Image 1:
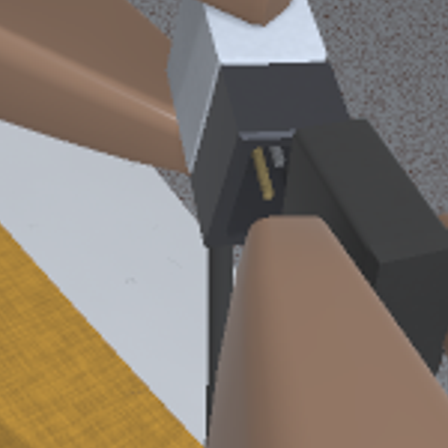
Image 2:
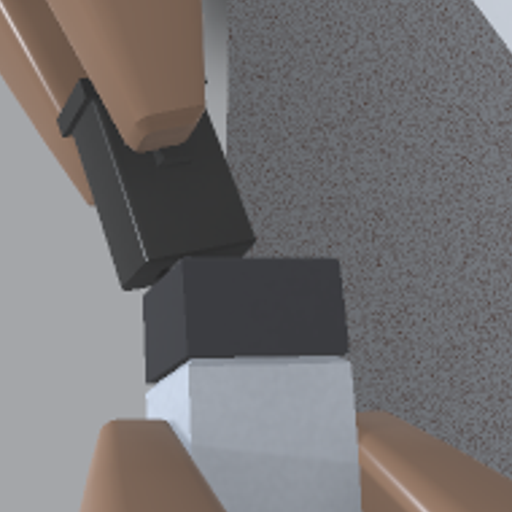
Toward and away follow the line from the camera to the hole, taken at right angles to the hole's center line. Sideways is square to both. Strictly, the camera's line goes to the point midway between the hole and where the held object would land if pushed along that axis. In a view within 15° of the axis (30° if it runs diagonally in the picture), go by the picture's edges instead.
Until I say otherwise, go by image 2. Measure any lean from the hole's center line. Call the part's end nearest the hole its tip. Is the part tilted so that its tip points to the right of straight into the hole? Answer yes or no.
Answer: yes
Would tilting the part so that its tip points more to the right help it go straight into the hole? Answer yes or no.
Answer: no
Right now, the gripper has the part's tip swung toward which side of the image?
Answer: Right
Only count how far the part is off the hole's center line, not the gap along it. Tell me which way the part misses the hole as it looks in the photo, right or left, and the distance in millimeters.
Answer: Left, 4.2 millimeters
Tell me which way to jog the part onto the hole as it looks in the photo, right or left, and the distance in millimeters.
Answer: Right, 4.2 millimeters
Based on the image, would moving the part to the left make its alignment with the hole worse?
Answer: Yes
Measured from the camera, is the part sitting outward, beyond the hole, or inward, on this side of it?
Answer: Outward
